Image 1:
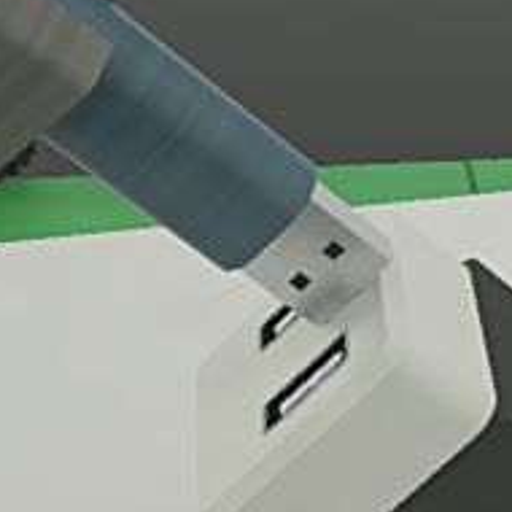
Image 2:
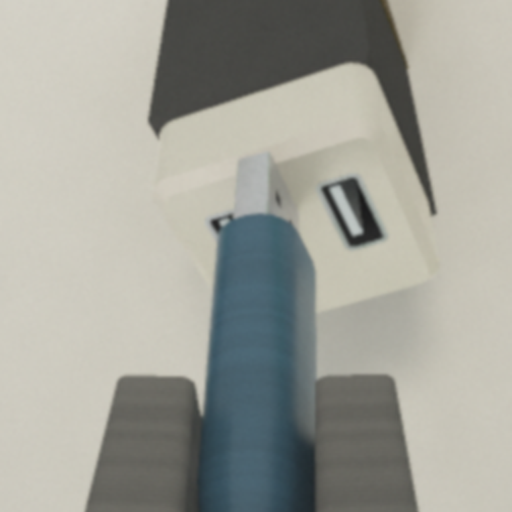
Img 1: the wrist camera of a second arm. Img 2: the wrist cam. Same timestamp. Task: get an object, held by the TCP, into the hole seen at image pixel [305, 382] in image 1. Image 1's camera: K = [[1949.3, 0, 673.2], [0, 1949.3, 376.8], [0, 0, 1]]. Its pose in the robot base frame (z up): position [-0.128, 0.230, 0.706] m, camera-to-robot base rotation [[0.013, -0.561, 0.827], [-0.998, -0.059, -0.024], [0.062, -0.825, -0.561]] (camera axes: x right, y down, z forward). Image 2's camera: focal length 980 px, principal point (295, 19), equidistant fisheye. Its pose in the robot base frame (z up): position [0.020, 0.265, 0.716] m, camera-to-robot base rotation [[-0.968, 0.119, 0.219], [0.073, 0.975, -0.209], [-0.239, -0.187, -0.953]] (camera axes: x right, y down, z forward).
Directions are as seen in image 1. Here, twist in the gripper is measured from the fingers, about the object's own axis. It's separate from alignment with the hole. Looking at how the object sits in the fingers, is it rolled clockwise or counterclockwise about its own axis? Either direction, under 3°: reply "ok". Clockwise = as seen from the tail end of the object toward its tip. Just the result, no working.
counterclockwise
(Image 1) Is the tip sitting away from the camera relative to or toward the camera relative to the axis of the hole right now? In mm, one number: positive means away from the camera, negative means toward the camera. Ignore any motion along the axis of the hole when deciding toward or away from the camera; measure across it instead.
4
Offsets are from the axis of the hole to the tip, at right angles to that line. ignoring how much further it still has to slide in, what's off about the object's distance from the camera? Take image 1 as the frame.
it's too far
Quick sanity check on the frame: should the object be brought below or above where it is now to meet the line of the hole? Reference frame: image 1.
Below
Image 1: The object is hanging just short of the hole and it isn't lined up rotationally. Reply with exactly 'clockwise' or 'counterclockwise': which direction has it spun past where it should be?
clockwise
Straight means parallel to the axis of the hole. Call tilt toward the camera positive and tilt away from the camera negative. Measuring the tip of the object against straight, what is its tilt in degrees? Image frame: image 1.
+2°
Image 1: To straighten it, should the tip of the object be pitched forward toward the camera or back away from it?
The tip should be pitched back away from the camera.
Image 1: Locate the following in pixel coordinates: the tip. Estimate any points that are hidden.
(356, 285)
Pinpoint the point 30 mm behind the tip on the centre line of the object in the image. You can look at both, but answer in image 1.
(135, 116)
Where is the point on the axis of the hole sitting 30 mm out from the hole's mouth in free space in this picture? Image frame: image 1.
(77, 220)
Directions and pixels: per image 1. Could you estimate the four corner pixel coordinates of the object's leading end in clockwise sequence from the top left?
(319, 308), (393, 240), (394, 261), (319, 330)
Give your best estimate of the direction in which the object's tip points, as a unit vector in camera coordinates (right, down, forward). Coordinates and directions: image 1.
[0.67, 0.55, 0.50]
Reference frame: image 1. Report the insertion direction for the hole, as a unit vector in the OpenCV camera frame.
[0.65, 0.54, 0.53]
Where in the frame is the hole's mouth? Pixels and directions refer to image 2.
(353, 213)
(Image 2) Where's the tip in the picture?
(269, 186)
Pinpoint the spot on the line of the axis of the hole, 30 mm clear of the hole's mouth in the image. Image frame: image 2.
(371, 392)
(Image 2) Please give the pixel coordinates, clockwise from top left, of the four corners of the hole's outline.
(319, 186), (355, 175), (385, 238), (350, 248)
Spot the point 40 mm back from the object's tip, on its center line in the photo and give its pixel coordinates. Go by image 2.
(260, 448)
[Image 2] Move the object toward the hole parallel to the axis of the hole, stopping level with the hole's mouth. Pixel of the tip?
(269, 185)
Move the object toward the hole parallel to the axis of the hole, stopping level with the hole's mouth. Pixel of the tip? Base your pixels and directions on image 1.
(358, 287)
